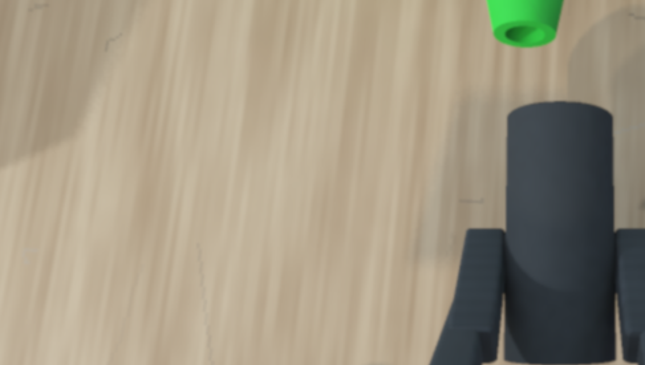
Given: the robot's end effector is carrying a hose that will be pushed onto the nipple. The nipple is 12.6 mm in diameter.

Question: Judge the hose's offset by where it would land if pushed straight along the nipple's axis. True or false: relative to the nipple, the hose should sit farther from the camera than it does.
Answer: False

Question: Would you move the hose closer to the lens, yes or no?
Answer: Yes

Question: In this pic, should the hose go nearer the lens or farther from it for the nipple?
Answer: Nearer

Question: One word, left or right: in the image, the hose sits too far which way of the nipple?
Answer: right

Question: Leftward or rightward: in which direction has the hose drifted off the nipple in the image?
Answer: Rightward

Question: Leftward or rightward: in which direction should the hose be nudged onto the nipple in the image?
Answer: Leftward
